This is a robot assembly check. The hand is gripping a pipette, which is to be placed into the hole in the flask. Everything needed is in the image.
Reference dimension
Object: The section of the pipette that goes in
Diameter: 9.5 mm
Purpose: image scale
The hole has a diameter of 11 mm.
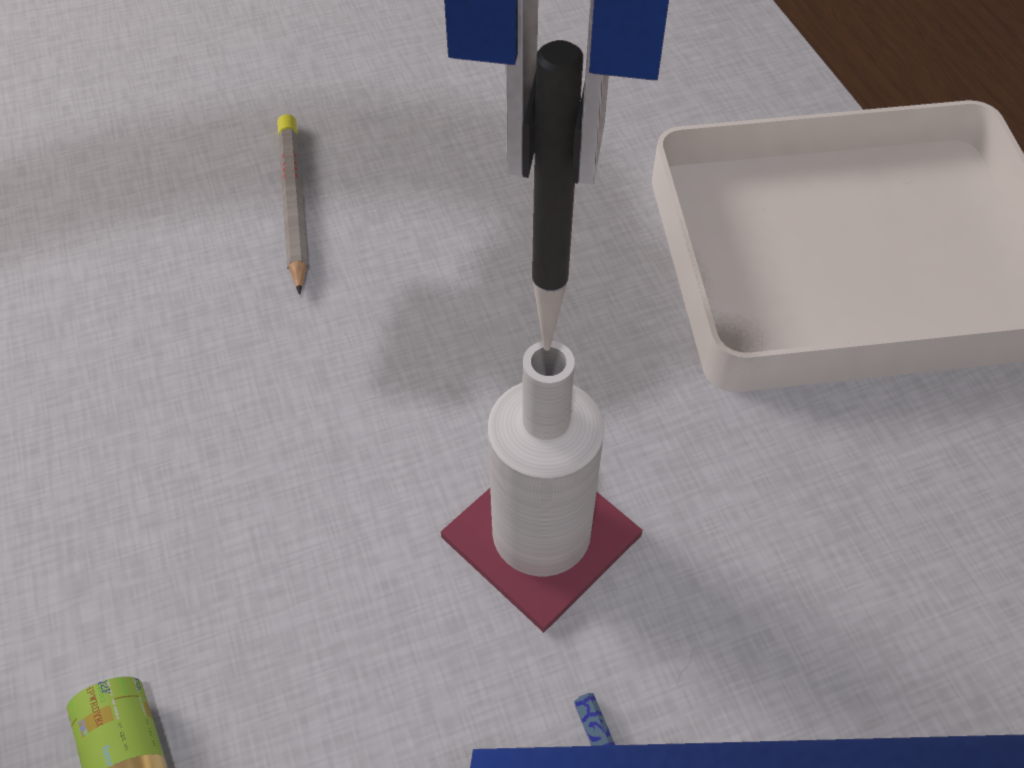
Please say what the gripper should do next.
Move the pipette 1 mm right and 4 mm away from the camera. Then push it straight in.
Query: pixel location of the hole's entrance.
(548, 361)
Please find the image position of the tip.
(547, 347)
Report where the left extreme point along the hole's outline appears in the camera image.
(530, 360)
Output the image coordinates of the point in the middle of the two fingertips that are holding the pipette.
(556, 150)
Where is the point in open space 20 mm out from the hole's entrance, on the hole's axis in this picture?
(550, 321)
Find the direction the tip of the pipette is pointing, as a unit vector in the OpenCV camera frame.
[0.00, 0.54, 0.84]
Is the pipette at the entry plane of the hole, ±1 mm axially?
No
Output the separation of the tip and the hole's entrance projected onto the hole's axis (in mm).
12
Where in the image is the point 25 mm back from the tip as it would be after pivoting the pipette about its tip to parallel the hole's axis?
(549, 294)
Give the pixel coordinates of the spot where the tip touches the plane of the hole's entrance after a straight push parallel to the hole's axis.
(546, 371)
